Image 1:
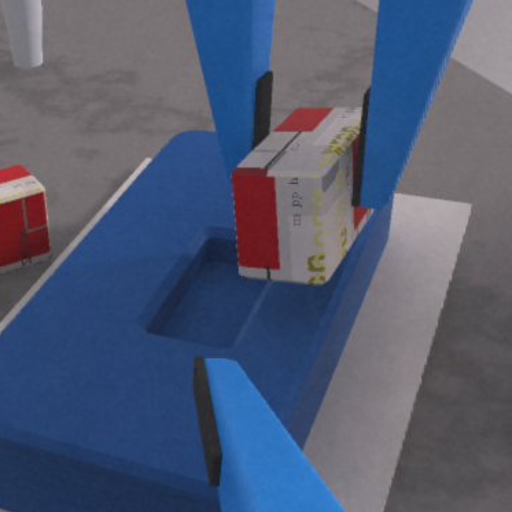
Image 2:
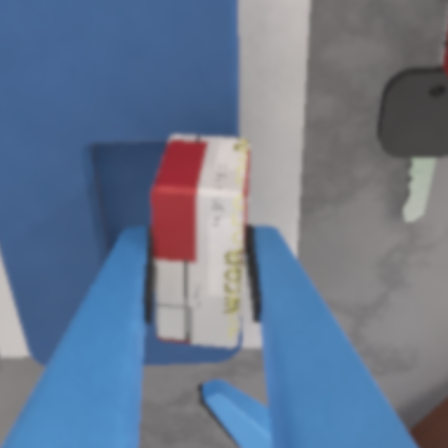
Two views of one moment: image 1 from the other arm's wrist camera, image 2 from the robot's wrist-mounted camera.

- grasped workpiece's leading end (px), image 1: (311, 241)
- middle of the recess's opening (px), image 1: (217, 281)
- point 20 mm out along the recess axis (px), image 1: (218, 203)
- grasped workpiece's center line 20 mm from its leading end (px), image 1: (307, 153)
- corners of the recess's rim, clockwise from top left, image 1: (208, 229), (285, 242), (228, 344), (141, 325)
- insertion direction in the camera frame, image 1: [0.08, 0.81, 0.57]
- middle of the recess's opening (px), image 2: (136, 215)
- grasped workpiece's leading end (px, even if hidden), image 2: (208, 212)
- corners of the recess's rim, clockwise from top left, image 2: (88, 149), (168, 145), (179, 274), (109, 276)
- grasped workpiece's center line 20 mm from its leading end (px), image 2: (198, 264)
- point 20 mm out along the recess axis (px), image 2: (132, 270)
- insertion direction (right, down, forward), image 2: [0.00, -0.61, 0.80]
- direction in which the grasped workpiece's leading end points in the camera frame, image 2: [0.13, -0.53, 0.84]
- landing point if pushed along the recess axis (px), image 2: (207, 188)
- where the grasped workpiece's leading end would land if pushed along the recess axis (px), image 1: (308, 278)
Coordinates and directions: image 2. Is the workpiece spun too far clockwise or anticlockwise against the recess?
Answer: clockwise
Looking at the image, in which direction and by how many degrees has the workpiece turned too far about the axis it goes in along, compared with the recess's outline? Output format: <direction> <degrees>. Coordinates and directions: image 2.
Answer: clockwise 2.4
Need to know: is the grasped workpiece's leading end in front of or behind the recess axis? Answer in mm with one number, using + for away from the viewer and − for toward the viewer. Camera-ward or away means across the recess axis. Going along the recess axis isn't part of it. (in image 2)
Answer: -9.3
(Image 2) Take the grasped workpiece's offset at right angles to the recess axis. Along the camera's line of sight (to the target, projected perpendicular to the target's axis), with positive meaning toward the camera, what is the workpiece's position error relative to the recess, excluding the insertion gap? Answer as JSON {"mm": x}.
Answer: {"mm": 9.3}
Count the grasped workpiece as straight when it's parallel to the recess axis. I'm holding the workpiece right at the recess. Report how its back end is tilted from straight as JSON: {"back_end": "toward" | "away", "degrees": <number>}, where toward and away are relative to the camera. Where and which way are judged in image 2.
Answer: {"back_end": "toward", "degrees": 5.0}
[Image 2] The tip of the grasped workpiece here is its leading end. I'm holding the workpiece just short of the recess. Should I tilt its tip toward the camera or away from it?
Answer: Toward the camera.
